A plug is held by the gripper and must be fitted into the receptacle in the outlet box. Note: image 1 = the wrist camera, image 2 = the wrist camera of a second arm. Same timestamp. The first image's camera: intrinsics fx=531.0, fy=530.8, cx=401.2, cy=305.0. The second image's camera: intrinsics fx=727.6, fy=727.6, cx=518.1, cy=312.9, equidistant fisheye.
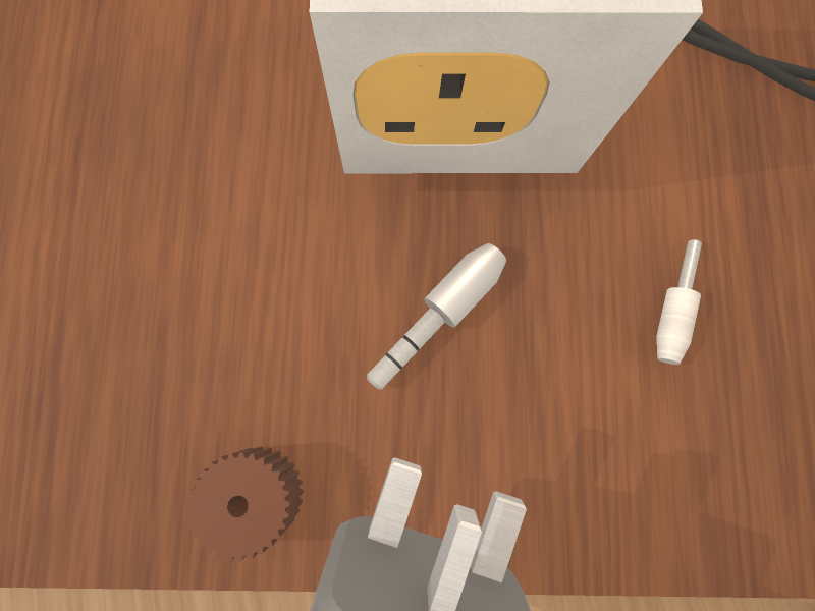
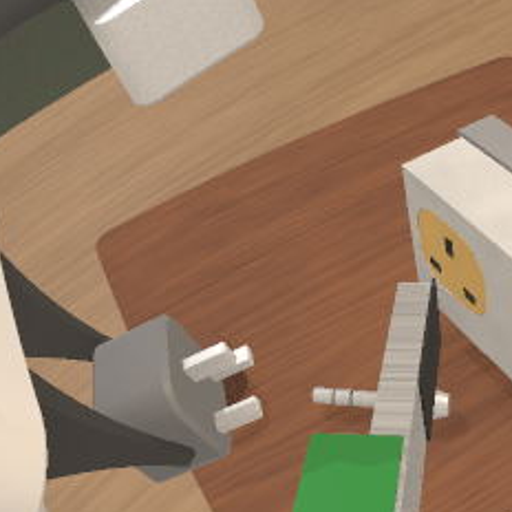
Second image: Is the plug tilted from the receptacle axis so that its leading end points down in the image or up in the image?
down
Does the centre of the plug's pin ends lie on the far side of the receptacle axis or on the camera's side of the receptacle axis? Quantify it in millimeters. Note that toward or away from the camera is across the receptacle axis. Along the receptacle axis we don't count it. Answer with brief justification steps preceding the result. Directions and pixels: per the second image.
The second image: leading end at (241, 364), receptacle at (450, 262)
The first image: leading end at (463, 498), receptacle at (448, 105)
Let g be the gap along the axis, d the offset away from the second image's camera, and s the offset downward in the second image
s ≈ -4.8 mm
In the second image it looks 75.9 mm out along the axis: 0.93 g + 0.38 d = 75.9
In the first image it looks 0.9 mm across the axis (right is positive): -0.75 d + 0.66 s = 0.9
Solving: g = 83.8 mm, d = -5.4 mm
Answer: camera's side, 5.4 mm
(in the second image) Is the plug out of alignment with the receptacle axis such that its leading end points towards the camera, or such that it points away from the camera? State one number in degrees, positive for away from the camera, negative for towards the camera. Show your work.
If it were straight, the plug would be seen about 86° from end-on
It's seen about 107° from end-on
Its rear end leans 107 - 86 = 21° away from the camera, so its leading end points towards the camera
Answer: -21
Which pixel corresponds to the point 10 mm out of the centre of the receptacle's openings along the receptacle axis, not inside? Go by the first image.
(449, 146)
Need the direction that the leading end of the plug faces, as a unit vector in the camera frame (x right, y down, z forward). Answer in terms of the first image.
[0.31, -0.95, -0.02]
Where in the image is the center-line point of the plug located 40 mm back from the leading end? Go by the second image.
(142, 409)
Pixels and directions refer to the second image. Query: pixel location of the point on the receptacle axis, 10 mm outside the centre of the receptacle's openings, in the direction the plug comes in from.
(428, 275)
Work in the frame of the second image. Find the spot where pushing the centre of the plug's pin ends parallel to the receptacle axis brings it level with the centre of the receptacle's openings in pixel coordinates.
(449, 248)
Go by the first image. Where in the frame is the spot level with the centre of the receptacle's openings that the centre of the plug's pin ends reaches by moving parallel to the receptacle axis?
(451, 87)
